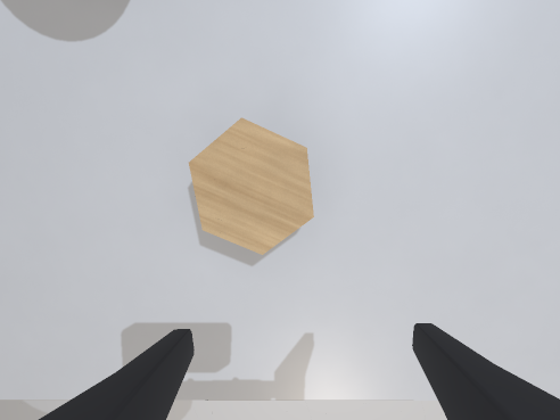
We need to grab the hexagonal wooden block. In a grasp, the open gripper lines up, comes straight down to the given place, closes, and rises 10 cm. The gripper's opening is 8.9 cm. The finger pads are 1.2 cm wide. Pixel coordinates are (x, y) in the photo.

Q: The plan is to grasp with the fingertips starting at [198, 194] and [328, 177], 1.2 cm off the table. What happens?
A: It's held firmly, and lifts cleanly.
